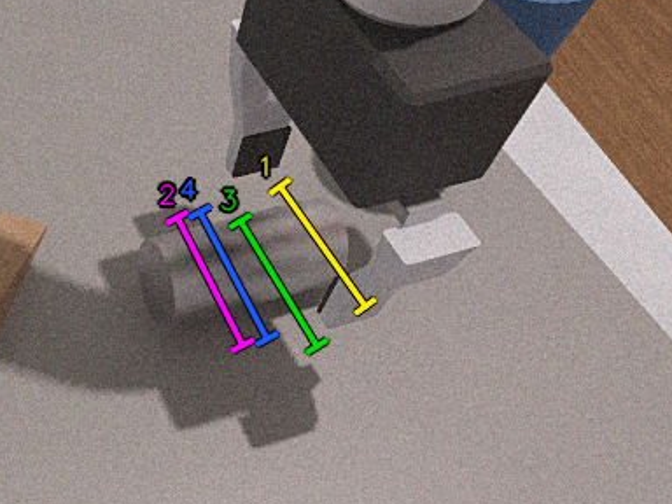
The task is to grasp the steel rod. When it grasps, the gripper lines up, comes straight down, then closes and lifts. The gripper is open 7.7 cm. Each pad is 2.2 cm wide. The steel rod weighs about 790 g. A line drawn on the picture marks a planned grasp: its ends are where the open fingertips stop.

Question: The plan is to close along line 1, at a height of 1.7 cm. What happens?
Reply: It swings in the fingers, since they grip too far from its center of mass.
